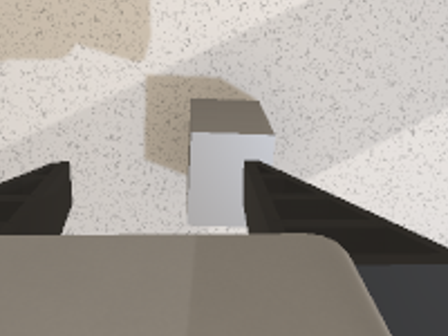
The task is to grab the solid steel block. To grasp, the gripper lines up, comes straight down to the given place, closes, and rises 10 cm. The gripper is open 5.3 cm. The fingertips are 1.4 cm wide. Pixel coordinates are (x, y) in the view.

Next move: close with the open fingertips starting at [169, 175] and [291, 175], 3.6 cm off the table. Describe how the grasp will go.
It's held firmly, and lifts cleanly.
